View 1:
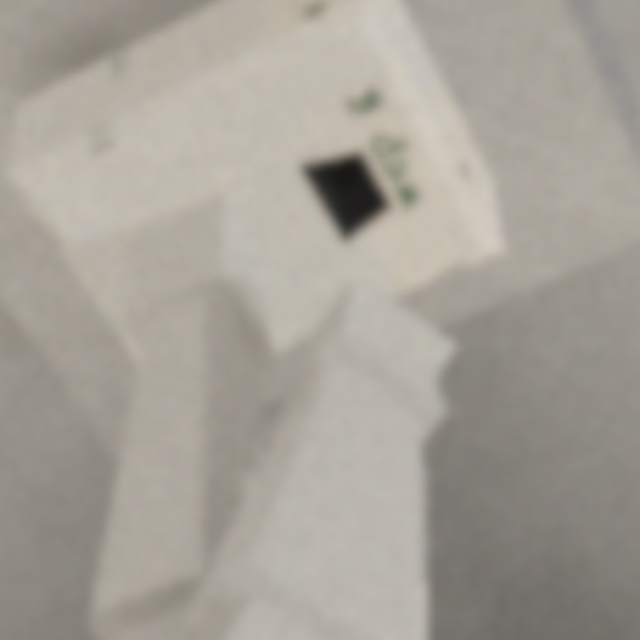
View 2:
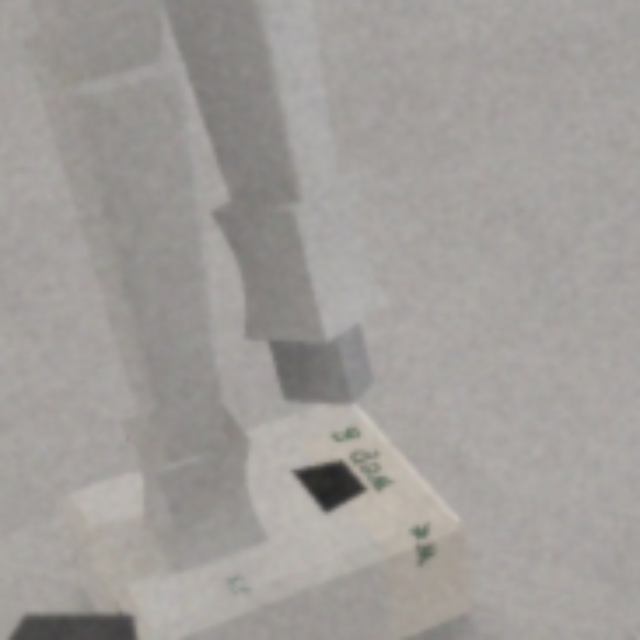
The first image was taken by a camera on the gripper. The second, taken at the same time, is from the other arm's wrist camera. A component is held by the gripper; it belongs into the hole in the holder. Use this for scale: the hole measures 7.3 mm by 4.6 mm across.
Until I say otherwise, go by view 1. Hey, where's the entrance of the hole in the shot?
(349, 192)

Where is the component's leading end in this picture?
(377, 325)

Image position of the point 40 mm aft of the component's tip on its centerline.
(312, 599)

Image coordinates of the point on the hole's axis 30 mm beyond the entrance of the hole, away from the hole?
(364, 455)

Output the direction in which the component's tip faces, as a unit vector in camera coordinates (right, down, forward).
[0.13, -0.51, 0.85]

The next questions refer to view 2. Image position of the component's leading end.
(334, 393)

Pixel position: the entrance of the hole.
(331, 483)

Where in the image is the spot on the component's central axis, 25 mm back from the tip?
(257, 80)

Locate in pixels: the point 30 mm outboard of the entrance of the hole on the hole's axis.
(286, 167)

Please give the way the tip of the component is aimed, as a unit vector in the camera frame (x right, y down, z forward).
[0.20, 0.87, 0.46]

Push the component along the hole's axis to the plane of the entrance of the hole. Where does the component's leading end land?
(349, 505)

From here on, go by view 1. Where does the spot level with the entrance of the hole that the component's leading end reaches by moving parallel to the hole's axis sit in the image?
(371, 231)

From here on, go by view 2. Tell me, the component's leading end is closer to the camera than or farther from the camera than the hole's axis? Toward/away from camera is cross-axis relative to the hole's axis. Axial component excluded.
Closer

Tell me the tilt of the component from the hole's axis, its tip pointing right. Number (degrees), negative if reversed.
6

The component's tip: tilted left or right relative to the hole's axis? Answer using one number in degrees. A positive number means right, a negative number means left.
6

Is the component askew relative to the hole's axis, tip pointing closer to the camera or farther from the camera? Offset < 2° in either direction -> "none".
Closer

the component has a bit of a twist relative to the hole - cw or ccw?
ccw

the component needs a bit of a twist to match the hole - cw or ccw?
cw

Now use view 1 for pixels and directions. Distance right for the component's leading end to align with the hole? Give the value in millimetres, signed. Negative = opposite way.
-1

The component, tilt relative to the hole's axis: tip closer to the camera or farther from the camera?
Farther

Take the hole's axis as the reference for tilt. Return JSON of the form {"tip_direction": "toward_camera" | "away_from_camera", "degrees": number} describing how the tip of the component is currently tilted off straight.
{"tip_direction": "away_from_camera", "degrees": 14}
